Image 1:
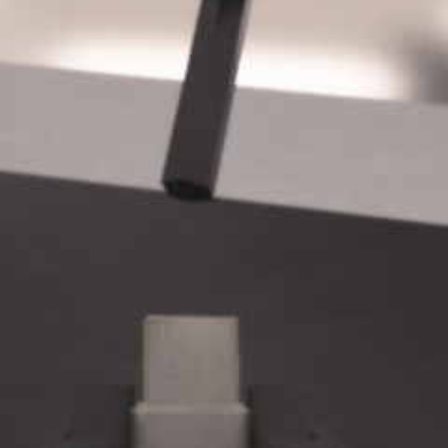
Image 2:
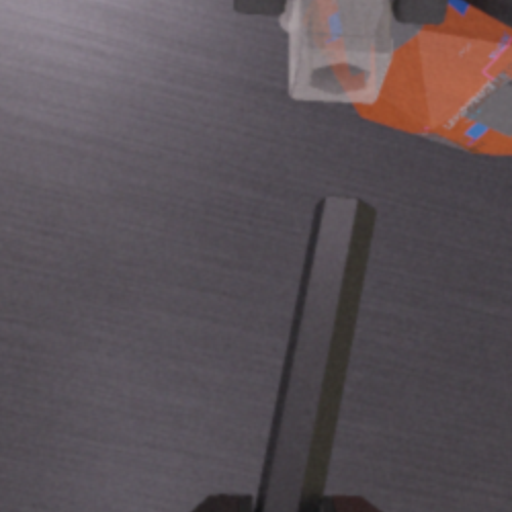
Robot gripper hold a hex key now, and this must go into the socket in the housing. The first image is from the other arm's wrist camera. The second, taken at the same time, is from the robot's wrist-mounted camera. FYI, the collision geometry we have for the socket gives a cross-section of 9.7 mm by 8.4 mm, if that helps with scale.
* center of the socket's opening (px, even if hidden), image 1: (191, 320)
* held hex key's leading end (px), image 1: (186, 193)
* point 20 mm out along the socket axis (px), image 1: (192, 190)
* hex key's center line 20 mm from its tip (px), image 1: (210, 81)
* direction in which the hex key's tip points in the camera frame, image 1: [-0.18, 0.94, -0.30]
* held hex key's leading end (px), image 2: (346, 204)
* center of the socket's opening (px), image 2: (339, 78)
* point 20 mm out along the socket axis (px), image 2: (341, 206)
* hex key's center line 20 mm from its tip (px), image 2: (320, 340)
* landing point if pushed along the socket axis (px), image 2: (345, 80)
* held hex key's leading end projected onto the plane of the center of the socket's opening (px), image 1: (185, 320)

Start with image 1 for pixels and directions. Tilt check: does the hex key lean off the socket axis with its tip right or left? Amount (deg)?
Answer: 11 deg left

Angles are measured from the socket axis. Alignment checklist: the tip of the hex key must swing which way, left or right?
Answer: right

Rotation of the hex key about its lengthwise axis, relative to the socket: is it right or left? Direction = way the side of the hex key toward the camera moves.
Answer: left

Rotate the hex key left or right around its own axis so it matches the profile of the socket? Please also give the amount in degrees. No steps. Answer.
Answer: 12 deg right

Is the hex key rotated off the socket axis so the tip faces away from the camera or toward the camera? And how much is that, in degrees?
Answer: 5 deg toward
